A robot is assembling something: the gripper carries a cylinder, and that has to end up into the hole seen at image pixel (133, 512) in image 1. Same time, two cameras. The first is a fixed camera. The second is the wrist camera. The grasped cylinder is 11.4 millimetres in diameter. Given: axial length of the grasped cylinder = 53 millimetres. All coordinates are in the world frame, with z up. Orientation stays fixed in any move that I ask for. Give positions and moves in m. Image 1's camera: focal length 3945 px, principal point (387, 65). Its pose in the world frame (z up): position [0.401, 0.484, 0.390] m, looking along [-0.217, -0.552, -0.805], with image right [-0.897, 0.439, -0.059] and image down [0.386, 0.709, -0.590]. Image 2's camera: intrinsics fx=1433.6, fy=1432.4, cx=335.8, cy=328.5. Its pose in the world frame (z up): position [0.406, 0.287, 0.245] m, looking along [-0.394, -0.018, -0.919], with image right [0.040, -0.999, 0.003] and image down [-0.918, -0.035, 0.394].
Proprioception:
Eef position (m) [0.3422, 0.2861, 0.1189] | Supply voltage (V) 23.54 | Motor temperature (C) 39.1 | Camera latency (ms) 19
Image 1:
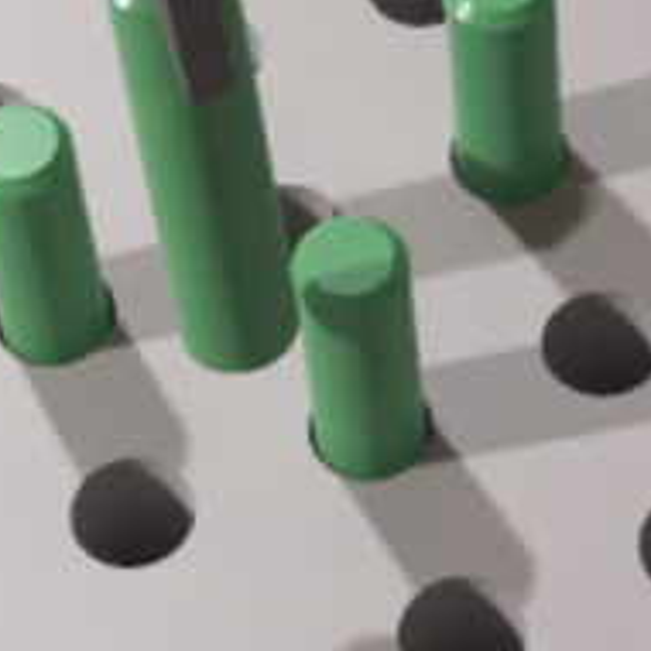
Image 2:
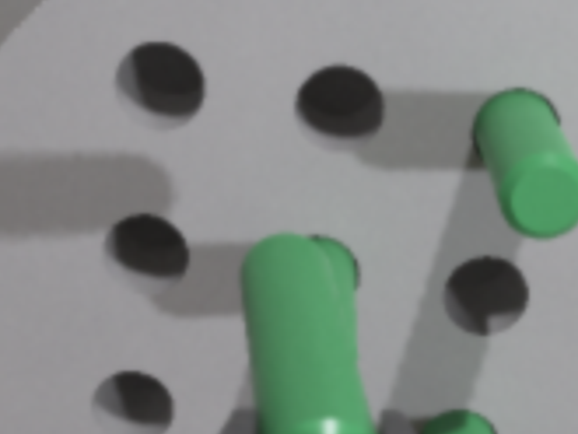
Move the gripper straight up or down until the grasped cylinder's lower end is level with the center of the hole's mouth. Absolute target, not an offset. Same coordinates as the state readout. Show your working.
Now at [0.3422, 0.2861, 0.1189]
Move by [0.0000, 0.0000, -0.0333]
x: 0.3422 + 0.0000 = 0.3422
y: 0.2861 + 0.0000 = 0.2861
z: 0.1189 - 0.0333 = 0.0856
Answer: [0.3422, 0.2861, 0.0856]
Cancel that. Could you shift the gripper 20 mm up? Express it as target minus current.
[0.0000, 0.0000, 0.0200]
